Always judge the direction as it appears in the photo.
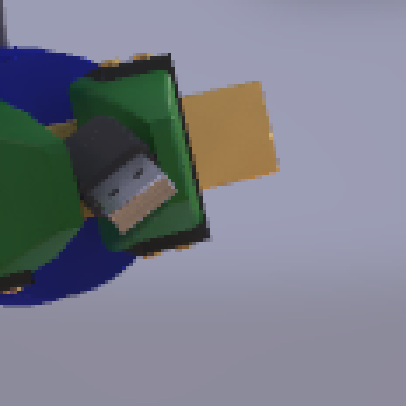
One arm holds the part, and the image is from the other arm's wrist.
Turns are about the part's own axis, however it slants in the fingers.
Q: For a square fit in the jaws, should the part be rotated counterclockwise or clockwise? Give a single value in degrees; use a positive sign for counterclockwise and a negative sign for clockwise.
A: -26

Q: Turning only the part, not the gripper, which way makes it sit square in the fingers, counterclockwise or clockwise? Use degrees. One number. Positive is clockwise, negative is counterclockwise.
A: 26
